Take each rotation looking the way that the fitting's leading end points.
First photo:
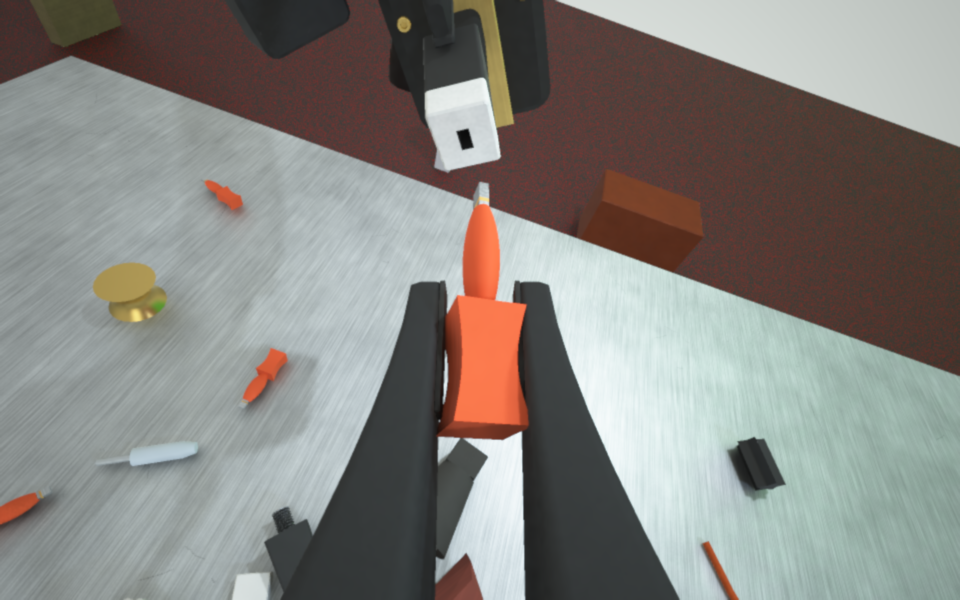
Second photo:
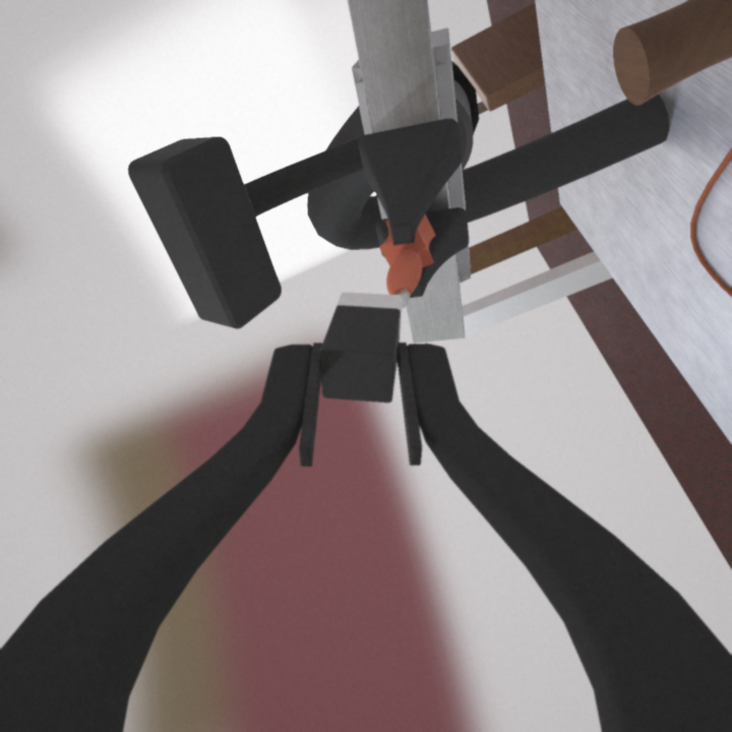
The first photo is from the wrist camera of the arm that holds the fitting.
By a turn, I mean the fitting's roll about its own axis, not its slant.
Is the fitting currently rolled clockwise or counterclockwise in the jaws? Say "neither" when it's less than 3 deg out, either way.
clockwise

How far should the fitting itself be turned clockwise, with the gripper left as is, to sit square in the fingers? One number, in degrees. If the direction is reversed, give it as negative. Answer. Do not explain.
-17
